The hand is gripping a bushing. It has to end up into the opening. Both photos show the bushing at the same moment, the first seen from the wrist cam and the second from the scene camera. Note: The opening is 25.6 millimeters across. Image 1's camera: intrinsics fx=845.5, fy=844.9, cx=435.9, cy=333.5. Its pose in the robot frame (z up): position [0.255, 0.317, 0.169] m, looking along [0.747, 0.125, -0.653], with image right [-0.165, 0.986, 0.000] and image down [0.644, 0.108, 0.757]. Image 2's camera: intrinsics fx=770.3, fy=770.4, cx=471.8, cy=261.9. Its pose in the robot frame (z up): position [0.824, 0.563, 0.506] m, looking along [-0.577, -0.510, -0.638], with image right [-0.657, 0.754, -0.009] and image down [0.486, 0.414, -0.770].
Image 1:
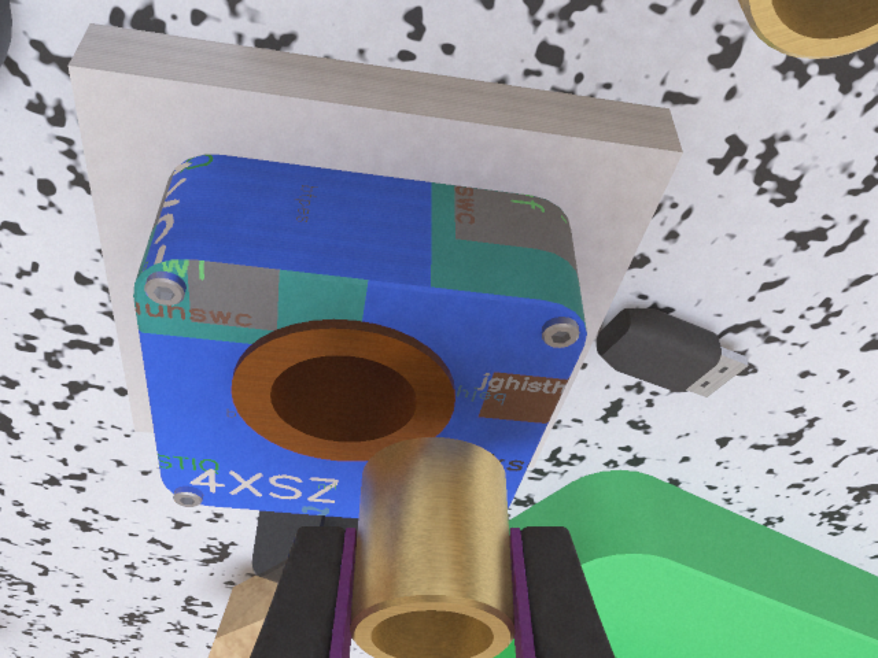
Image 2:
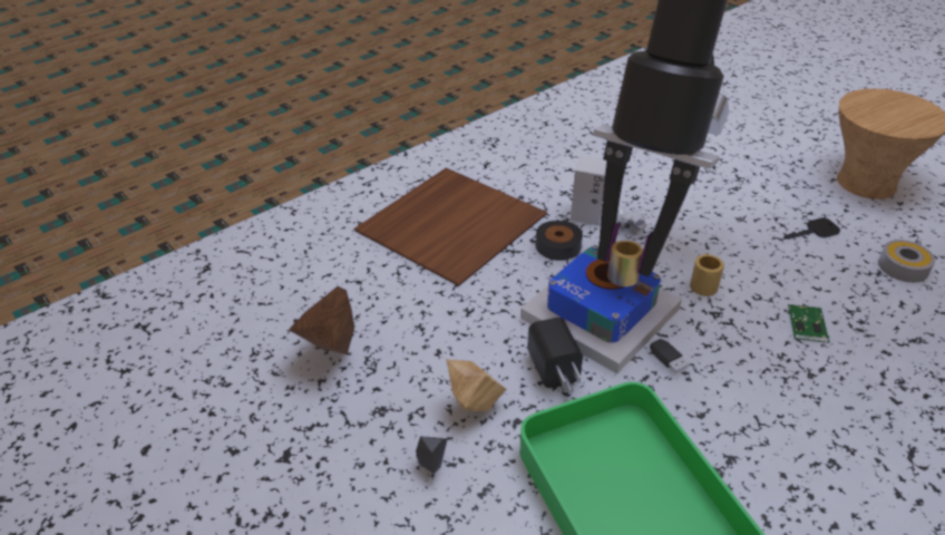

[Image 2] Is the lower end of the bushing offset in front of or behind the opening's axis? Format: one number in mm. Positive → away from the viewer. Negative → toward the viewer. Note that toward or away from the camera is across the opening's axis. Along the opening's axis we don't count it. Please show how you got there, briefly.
Image 2: leading end at (623, 276), opening at (608, 272)
Image 1: leading end at (433, 480), opening at (344, 401)
Let g be the gap along the axis, d the offset away from image 2's camera, and s the offset to the right in image 2
s ≈ 11.9 mm
In image 2 it looks -1.6 mm out along the axis: 0.77 g + 0.64 d - 0.01 s = -1.6
In image 1 it looks 12.5 mm out along the axis: 0.81 g - 0.53 d - 0.26 s = 12.5
Solving: g = 9.9 mm, d = -14.3 mm
Answer: -14.3
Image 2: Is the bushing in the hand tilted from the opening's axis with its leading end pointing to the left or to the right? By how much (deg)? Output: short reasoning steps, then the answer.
Leading end at (623, 276)
20 mm back along its center line: (626, 257)
If it were straight, that would be at (625, 257)
The difference has a component of 0.2 px to the right
At about 1.26 px/mm, that's 0.2 / 1.26 = 0.2 mm
Its tail end leans asin(0.2 / 20) = 1° that way, so its leading end points to the left
Answer: left, 1°
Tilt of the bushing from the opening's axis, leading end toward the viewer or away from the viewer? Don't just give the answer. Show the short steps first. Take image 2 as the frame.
If it were straight, the bushing would be seen about 50° from end-on
It's seen about 53° from end-on
Its tail end leans 53 - 50 = 3° away from the viewer, so its leading end points toward the viewer
Answer: toward
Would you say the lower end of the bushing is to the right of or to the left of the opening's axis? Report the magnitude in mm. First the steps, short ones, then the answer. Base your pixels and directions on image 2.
Leading end at (623, 276), opening at (608, 272)
Gap along the axis ≈ 9.9 mm
Pushed straight in, it lands at (621, 285)
Its miss has a component of 14.4 px to the right
Scale that way ≈ 1.21 px/mm
Offset = 14.4 / 1.21 = 11.9 mm
Answer: right, 11.9 mm
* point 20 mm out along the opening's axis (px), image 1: (335, 503)
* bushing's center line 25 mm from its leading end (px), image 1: (432, 615)
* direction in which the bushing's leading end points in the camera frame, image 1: [0.01, -0.72, 0.69]
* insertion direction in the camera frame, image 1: [0.00, -0.76, 0.65]
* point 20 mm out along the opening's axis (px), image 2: (611, 254)
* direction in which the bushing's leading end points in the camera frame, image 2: [-0.01, 0.80, 0.60]
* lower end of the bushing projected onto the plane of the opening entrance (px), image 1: (434, 433)
